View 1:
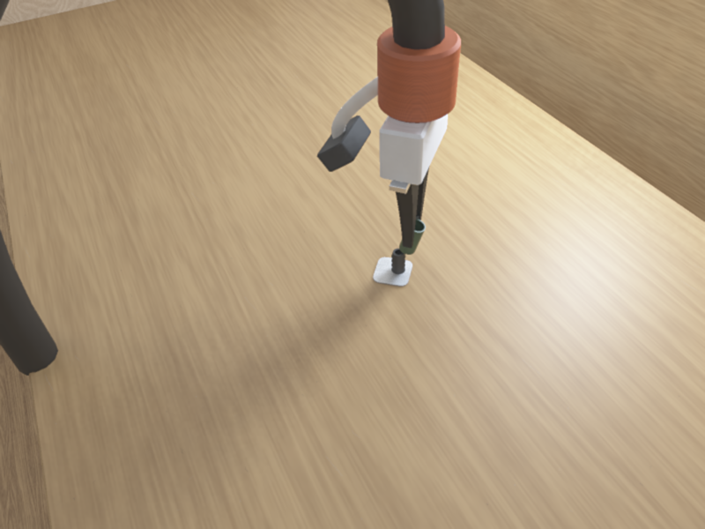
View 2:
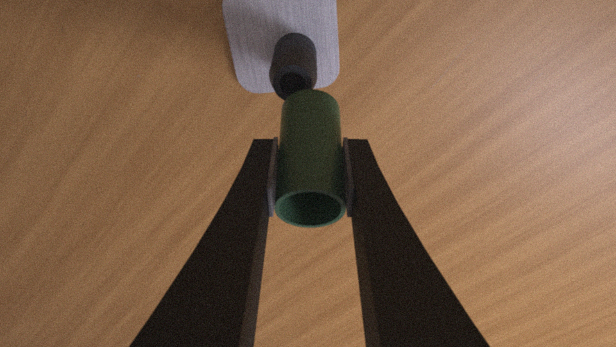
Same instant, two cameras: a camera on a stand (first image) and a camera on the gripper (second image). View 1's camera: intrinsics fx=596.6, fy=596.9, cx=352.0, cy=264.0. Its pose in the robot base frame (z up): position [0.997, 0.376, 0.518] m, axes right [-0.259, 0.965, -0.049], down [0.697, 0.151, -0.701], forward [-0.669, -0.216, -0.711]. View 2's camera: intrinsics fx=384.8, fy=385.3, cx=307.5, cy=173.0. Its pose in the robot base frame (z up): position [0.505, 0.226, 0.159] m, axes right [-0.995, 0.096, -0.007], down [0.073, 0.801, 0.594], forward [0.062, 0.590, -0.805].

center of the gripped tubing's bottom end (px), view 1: (407, 248)
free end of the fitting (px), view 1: (398, 252)
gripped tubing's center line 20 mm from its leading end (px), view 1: (412, 236)
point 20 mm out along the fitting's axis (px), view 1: (398, 239)
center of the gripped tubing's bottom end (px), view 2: (310, 111)
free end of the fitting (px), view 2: (292, 84)
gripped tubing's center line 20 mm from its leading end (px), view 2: (310, 156)
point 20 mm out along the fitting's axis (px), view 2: (289, 112)
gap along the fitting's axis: 3 mm
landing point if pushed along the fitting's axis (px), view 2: (310, 107)
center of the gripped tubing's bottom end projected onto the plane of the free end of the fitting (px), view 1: (407, 250)
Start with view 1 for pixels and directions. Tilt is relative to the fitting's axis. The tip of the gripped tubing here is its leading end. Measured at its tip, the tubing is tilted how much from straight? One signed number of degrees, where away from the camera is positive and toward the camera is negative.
+4.6°
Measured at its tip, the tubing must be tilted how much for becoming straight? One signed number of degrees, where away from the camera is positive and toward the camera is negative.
-4.6°
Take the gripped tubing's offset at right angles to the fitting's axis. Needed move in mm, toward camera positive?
3 mm
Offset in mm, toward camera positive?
-3 mm
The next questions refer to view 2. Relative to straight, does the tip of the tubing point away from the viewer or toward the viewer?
toward
